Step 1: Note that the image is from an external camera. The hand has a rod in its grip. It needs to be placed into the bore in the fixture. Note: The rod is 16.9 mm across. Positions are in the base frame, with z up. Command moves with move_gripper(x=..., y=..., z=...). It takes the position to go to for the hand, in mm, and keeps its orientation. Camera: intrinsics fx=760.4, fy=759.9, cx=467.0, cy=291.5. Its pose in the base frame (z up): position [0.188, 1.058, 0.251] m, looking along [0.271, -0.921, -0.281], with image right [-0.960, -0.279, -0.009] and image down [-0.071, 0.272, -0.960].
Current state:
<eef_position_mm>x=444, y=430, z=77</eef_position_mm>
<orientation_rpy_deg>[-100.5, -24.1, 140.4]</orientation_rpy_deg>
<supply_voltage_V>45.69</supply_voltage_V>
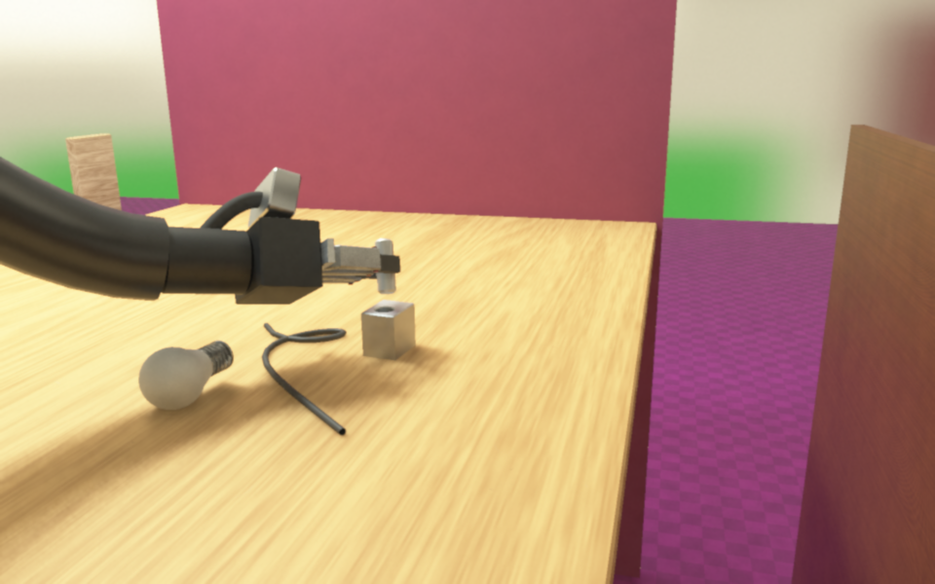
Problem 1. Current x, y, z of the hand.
x=444, y=430, z=77
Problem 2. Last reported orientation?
[-100.5, -24.1, 140.4]
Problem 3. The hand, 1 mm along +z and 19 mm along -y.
move_gripper(x=444, y=411, z=78)
